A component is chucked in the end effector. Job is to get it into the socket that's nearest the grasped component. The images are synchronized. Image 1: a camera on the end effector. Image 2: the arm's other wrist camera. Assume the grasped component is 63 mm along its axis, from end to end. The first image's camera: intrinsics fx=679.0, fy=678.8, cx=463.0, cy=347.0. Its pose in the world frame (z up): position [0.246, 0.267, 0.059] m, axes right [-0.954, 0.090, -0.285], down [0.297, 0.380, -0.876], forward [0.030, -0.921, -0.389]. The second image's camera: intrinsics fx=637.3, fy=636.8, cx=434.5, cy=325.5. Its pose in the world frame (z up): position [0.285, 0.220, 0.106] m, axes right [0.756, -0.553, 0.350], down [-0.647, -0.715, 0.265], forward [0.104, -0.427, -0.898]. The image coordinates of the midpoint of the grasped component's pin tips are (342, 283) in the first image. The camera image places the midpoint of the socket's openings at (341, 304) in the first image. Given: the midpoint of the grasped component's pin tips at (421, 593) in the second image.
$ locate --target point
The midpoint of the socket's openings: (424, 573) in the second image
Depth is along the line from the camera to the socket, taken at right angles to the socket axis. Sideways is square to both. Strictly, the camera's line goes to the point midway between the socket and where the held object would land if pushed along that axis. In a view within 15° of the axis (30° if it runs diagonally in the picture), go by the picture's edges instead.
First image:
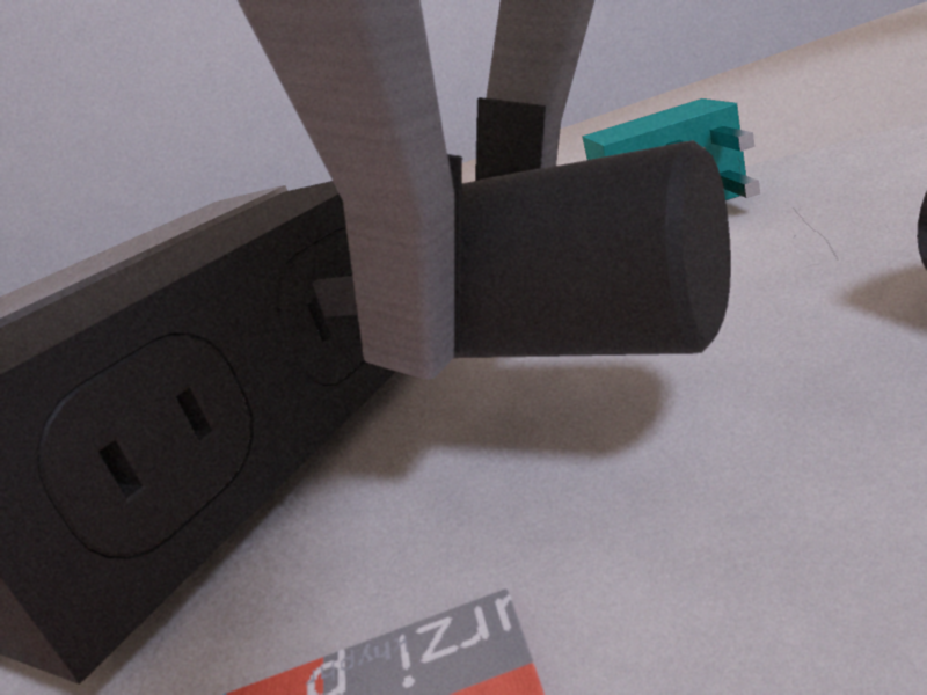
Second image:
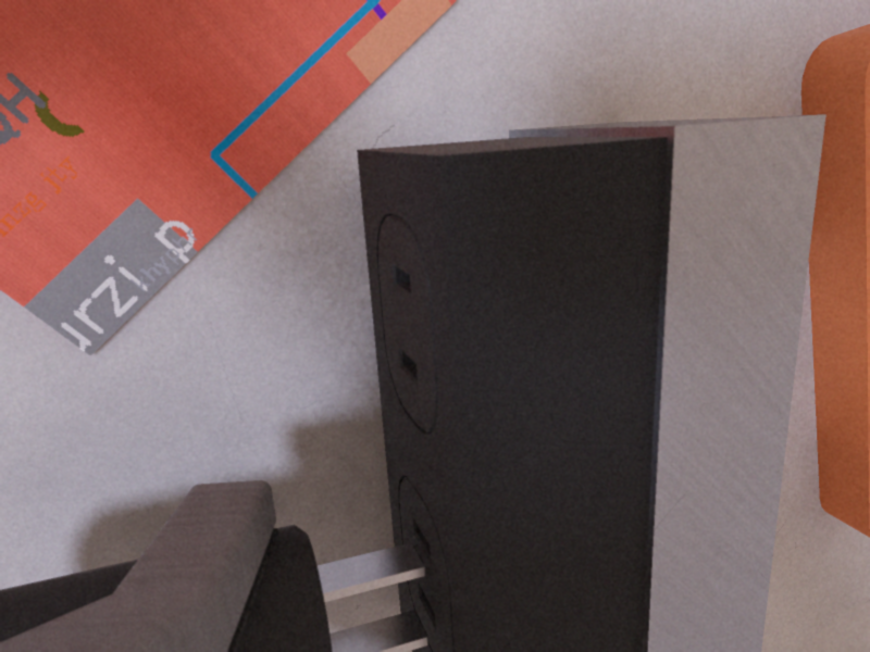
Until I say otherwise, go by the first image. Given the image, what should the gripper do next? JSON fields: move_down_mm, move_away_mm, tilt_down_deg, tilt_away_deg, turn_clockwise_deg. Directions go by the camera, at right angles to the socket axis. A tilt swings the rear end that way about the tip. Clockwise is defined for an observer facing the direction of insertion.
{"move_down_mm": 3.8, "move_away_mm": 1.3, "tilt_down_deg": -1, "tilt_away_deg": 2, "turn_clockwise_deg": 0}
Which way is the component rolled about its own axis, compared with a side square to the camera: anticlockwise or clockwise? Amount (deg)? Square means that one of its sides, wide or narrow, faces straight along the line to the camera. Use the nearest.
20° anticlockwise
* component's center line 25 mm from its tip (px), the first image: (459, 271)
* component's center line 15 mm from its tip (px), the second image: (325, 619)
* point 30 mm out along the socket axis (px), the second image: (231, 631)
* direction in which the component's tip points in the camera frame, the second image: [0.94, -0.12, 0.32]
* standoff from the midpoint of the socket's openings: 1.9 mm
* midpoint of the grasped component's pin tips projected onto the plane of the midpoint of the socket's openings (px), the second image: (432, 589)
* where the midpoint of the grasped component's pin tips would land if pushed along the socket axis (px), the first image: (334, 284)
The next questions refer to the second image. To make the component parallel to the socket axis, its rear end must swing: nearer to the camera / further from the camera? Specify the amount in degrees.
1° further
